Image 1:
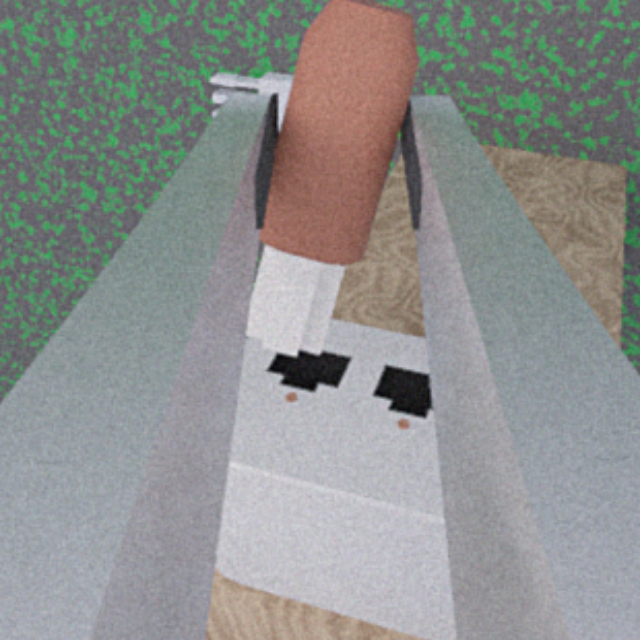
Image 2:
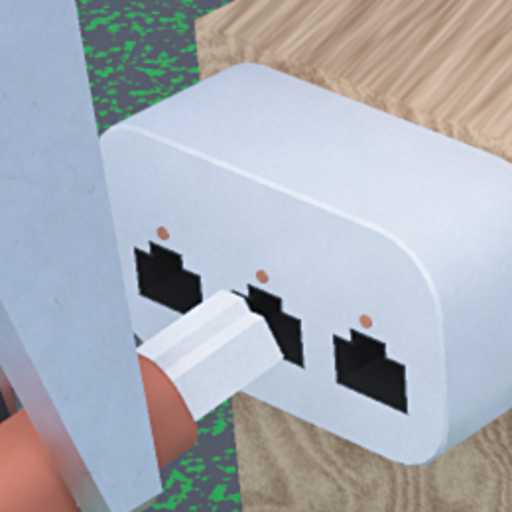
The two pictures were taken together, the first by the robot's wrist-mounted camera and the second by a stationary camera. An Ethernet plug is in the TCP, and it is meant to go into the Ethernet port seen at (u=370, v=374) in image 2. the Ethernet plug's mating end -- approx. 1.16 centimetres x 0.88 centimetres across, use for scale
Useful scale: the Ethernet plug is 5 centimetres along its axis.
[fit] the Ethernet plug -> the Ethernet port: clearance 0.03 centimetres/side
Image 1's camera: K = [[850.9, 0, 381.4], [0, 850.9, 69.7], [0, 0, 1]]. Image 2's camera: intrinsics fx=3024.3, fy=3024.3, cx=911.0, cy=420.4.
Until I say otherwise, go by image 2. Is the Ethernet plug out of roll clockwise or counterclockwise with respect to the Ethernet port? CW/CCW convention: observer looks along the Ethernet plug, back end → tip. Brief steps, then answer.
Across its tip, its midline runs from [236, 299] to [264, 354]
Matched to the Ethernet port, that would run from [241, 301] to [259, 351]
So it's rolled about 14° counterclockwise
Answer: counterclockwise

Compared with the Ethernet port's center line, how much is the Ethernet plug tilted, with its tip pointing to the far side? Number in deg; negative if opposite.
-17

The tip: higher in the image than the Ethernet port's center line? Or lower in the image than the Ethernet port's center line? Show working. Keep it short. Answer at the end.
Tip at [250, 326], Ethernet port at [370, 374]
Gap along the axis ≈ 19.2 mm
Pushed straight in, it lands at [352, 266]
Its miss has a component of 100.9 px toward the top of the picture
Scale that way ≈ 7.47 px/mm
Offset = 100.9 / 7.47 = 13.5 mm
Answer: higher

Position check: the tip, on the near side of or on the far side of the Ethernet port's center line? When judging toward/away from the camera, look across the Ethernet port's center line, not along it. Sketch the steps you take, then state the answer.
Image 2: tip at [250, 326], Ethernet port at [370, 374]
Image 1: tip at [283, 334], Ethernet port at [309, 364]
Let g be the gap along the axis, d the offset away from image 2's camera, and s the offset downward in image 2
s ≈ -13.5 mm
In image 2 it looks 9.5 mm out along the axis: 0.8 g + 0.6 d + 0.01 s = 9.5
In image 1 it looks -3.9 mm across the axis (right is positive): 0.93 d - 0.36 s = -3.9
Solving: g = 19.1 mm, d = -9.4 mm
Answer: near side

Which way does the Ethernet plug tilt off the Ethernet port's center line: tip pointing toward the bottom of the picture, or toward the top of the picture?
up
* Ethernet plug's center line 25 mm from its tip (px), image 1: [326, 176]
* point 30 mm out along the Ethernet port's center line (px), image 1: [310, 213]
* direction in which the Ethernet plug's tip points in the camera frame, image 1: [-0.27, 0.95, 0.17]
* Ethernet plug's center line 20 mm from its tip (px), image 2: [126, 414]
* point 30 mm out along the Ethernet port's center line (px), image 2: [211, 474]
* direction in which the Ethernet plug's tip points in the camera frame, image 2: [0.69, -0.57, 0.46]
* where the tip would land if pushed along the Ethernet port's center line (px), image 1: [284, 435]

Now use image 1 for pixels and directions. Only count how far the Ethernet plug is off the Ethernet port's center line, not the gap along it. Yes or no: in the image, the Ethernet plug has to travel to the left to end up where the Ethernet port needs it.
No

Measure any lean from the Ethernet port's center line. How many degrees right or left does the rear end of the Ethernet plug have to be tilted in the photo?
15° left.

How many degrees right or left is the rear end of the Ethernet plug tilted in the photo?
15° right.
